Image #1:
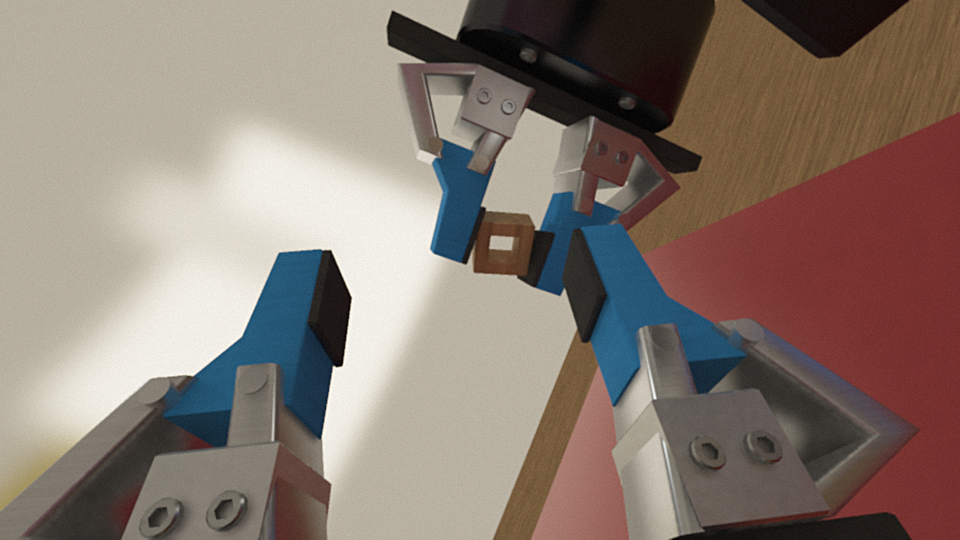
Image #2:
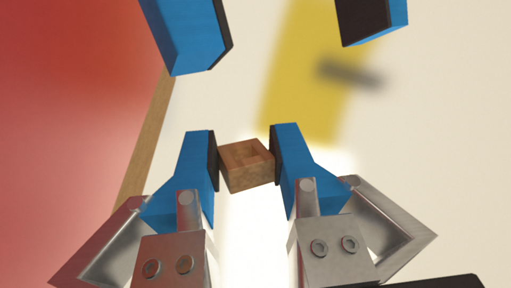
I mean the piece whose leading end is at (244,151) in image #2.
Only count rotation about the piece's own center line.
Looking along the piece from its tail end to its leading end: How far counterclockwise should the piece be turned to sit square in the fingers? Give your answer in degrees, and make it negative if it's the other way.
17
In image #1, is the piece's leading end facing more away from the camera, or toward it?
Toward
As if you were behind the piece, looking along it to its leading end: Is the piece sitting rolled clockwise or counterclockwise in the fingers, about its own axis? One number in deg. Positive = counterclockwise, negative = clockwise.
-17
